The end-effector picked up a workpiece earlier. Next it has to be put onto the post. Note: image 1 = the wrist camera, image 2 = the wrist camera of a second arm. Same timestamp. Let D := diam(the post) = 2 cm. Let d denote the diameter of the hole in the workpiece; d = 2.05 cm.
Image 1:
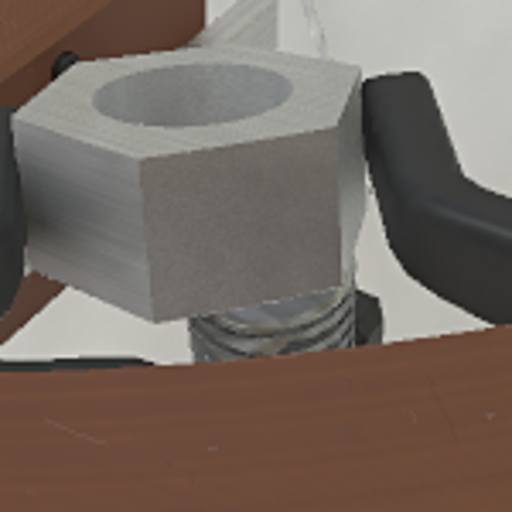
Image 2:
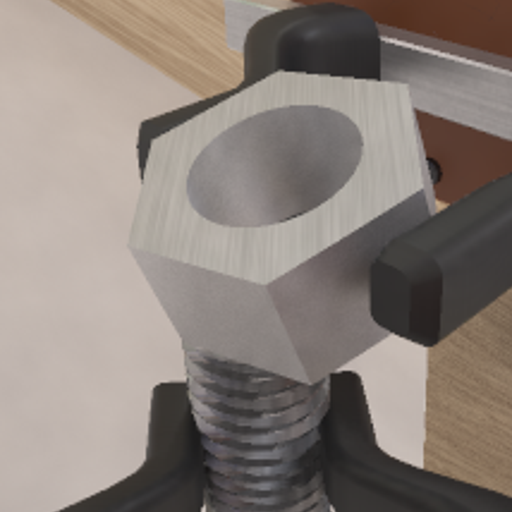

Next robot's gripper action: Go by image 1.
Tilt the workpiece's back end 19 degrees toward the camera, pivoting on its leading end. Shift the workpiece 7 mm right and 5 mm away from the camera. Then slide it straight on.
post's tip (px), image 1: (268, 261)
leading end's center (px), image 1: (203, 242)
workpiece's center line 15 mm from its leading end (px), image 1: (193, 111)
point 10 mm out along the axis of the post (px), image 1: (265, 197)
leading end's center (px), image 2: (313, 265)
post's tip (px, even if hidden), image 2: (252, 310)
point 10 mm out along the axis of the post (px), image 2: (247, 246)
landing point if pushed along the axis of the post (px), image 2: (314, 318)
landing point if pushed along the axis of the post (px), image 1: (208, 295)
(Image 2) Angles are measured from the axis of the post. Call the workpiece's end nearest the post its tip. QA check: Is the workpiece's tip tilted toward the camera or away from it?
The tip is tilted 12° away from the camera.
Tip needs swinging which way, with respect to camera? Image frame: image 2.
Toward the camera.
